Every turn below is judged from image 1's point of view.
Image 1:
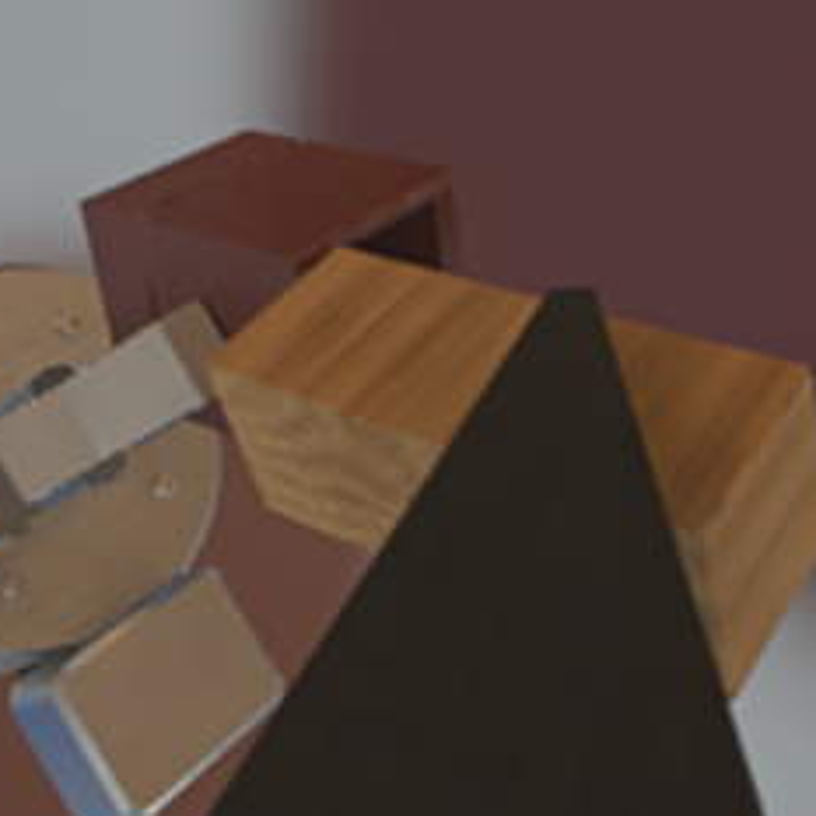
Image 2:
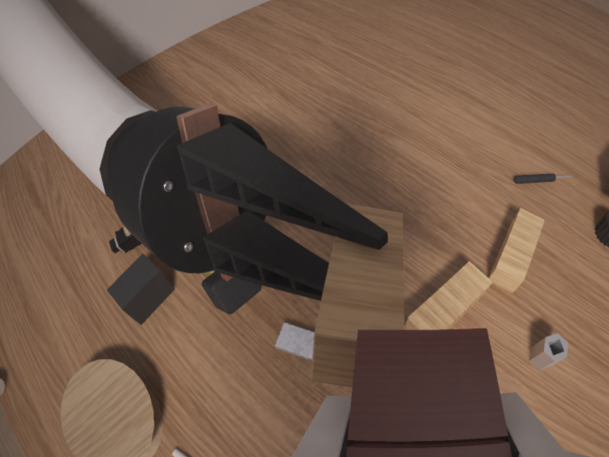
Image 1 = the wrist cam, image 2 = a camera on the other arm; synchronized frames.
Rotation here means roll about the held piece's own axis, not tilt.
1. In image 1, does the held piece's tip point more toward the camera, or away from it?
Away

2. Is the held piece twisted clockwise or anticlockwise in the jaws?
Anticlockwise

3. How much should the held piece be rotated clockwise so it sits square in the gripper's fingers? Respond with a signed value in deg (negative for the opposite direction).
+12

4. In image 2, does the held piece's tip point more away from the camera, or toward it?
Toward
